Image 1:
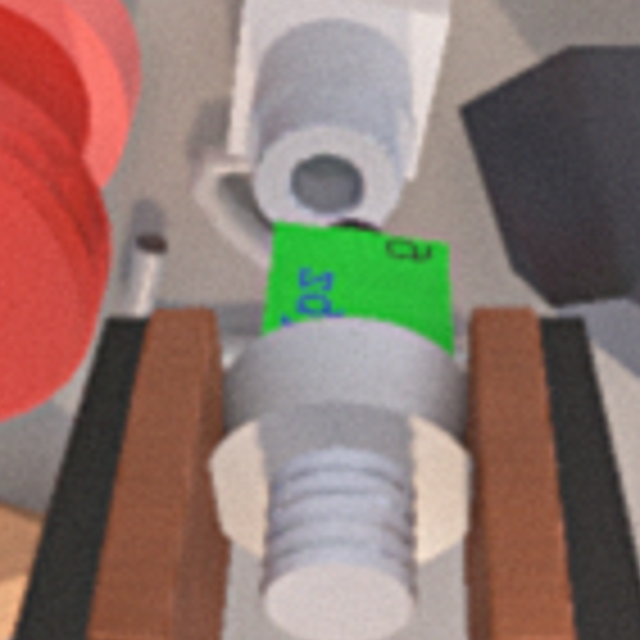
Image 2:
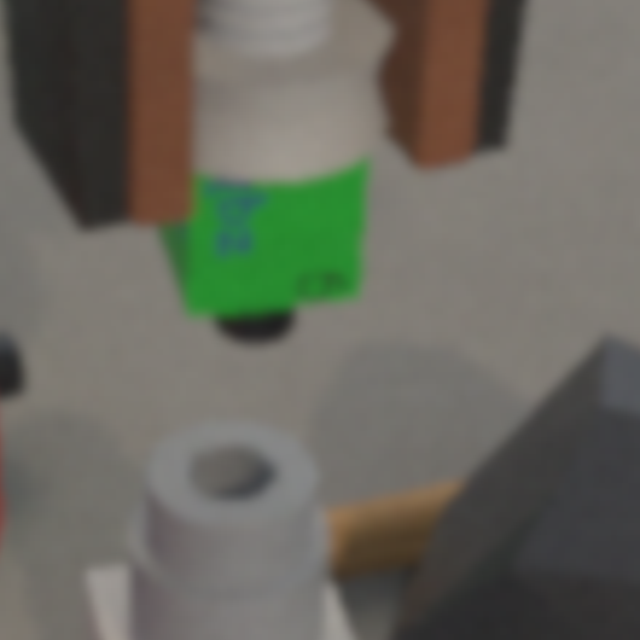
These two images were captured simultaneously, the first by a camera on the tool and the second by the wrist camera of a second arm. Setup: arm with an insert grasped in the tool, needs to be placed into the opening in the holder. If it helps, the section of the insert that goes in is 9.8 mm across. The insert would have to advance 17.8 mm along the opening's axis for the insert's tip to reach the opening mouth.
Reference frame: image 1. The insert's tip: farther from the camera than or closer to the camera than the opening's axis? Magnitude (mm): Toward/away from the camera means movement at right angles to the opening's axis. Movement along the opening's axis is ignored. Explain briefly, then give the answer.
Image 1: tip at (351, 248), opening at (326, 186)
Image 2: tip at (253, 322), opening at (230, 470)
Let g be the gap along the axis, d the offset away from image 1's camera, and s the offset to the right in image 1
s ≈ 3.7 mm
In image 1 it looks 7.3 mm out along the axis: 0.59 g + 0.81 d - 0.02 s = 7.3
In image 2 it looks 16.9 mm out along the axis: 0.78 g - 0.6 d + 0.2 s = 16.9
Solving: g = 17.8 mm, d = -3.8 mm
=> closer, 3.8 mm
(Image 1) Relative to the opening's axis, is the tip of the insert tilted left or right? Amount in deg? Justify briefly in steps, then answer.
Tip at (351, 248)
50 mm back along its center line: (338, 593)
If it were straight, that would be at (338, 593)
The difference has a component of 0.1 px right
At about 10.78 px/mm, that's 0.1 / 10.78 = 0.0 mm
Its tail end leans asin(0.0 / 50) = 0° that way
=> 0°
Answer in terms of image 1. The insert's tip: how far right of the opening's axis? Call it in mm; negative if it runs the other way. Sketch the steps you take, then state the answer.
Tip at (351, 248), opening at (326, 186)
Gap along the axis ≈ 17.8 mm
Pushed straight in, it lands at (355, 164)
Its miss has a component of 27.9 px right
Scale that way ≈ 7.48 px/mm
Offset = 27.9 / 7.48 = 3.7 mm
=> 3.7
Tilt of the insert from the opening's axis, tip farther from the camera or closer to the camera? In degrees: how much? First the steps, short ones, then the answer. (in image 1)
Tip at (351, 248)
50 mm back along its center line: (338, 593)
If it were straight, that would be at (338, 593)
The difference has a component of 0.4 px farther from the camera
At about 6.04 px/mm, that's 0.4 / 6.04 = 0.1 mm
Its tail end leans asin(0.1 / 50) = 0° that way
=> 0°
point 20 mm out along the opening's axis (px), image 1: (319, 283)
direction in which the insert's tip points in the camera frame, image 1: [0.00, -0.73, 0.69]
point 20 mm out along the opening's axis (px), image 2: (233, 330)
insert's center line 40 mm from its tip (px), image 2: (263, 10)
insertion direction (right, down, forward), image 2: [-0.04, 0.85, 0.52]
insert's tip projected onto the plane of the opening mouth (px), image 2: (250, 445)
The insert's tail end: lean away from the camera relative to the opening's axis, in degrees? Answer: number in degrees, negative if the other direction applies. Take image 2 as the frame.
0
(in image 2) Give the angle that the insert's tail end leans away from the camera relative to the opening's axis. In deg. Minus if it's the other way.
0
